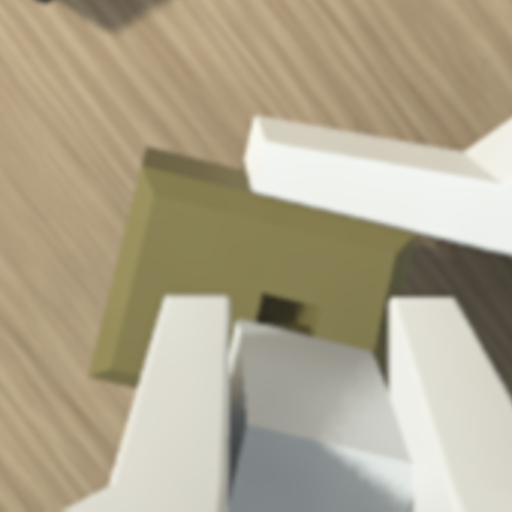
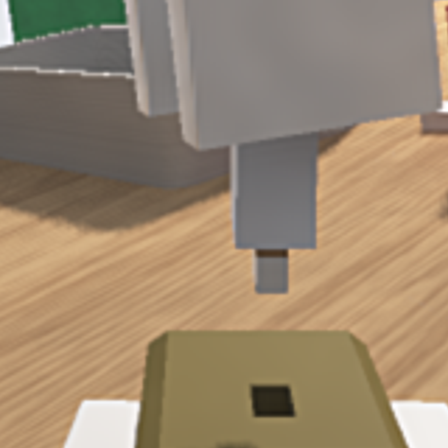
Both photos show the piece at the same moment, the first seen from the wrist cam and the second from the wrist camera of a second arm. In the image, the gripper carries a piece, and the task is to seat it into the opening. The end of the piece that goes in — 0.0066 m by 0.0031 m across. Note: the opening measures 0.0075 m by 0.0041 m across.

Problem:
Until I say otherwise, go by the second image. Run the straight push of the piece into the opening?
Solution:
Yes. It's lined up and straight, so guide it straight in.

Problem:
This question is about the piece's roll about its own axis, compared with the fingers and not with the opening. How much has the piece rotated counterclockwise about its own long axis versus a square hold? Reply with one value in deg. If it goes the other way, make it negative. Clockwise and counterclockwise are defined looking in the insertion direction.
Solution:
-13
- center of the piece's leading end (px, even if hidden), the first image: (292, 352)
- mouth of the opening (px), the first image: (287, 316)
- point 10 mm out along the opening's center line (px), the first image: (294, 344)
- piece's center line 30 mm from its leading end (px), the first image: (319, 473)
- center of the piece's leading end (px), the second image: (269, 283)
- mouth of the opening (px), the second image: (272, 400)
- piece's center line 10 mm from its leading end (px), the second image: (270, 182)
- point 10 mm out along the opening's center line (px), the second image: (273, 300)
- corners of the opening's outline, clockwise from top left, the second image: (249, 385), (289, 385), (296, 417), (253, 417)
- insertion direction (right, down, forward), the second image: [-0.01, 1.00, 0.02]
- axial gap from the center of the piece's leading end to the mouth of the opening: 11.6 mm
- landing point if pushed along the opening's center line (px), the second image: (268, 400)
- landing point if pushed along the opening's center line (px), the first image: (285, 319)
